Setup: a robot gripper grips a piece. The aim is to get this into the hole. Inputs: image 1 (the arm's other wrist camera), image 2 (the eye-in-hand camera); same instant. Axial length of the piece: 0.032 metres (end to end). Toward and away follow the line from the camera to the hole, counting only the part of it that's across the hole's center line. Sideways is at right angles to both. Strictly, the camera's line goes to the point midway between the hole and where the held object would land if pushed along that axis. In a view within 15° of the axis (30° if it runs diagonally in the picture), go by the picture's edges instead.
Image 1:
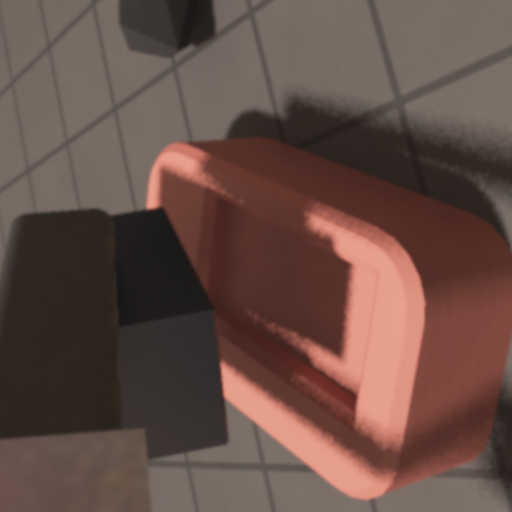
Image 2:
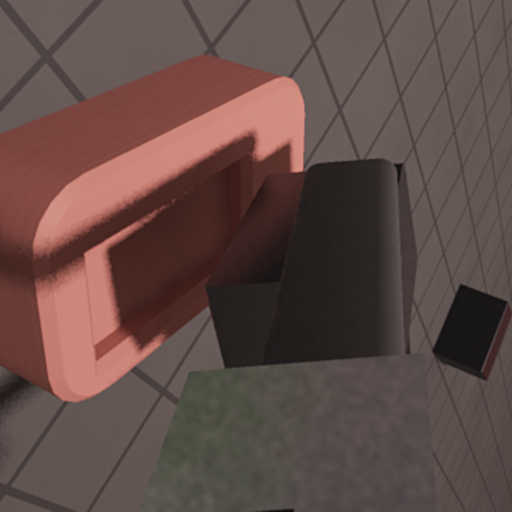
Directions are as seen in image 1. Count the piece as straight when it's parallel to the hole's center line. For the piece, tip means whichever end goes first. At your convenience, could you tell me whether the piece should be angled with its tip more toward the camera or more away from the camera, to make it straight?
Away
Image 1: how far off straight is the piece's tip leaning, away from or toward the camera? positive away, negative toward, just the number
-26°
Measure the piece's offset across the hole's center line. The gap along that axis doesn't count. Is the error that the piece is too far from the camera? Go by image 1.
Yes
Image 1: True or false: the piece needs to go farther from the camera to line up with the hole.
False
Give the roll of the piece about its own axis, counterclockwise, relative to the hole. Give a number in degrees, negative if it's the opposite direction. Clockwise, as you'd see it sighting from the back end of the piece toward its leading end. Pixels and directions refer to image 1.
0
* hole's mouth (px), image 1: (271, 295)
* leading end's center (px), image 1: (193, 312)
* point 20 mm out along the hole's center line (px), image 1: (186, 312)
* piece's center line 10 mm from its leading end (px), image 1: (139, 322)
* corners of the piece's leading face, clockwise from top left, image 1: (164, 208), (215, 310), (228, 440), (177, 313)
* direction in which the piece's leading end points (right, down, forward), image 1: [0.98, -0.16, 0.09]
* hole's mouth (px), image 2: (181, 255)
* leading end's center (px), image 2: (250, 275)
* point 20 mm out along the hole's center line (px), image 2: (257, 287)
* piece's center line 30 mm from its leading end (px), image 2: (394, 266)
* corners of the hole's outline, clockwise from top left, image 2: (92, 257), (247, 161), (247, 253), (103, 365)
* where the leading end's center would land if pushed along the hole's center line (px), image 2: (185, 248)
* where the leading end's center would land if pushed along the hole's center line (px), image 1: (267, 298)
